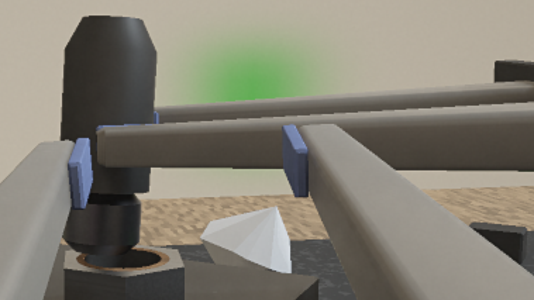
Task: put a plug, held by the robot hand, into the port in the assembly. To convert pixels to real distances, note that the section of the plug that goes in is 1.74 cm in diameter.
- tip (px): (100, 250)
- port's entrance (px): (122, 258)
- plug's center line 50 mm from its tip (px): (112, 25)
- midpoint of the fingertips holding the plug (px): (96, 136)
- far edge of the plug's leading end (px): (100, 246)
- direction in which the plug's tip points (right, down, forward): [-0.05, 1.00, 0.08]
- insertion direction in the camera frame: [0.02, 0.99, 0.16]
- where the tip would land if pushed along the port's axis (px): (100, 264)
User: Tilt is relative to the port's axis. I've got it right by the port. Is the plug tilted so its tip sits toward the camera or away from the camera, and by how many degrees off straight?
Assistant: Tip toward the camera, 4°
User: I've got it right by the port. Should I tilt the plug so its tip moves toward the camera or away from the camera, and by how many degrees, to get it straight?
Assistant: Tip away from the camera, 4°
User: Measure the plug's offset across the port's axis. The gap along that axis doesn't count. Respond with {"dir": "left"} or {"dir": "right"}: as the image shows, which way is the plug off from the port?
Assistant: {"dir": "left"}
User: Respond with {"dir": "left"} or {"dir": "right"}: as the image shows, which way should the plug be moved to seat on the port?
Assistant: {"dir": "right"}
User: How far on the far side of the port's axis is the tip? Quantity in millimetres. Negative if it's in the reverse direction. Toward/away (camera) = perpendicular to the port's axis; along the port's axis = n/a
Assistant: -5
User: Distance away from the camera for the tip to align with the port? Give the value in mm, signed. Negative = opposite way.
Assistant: 5
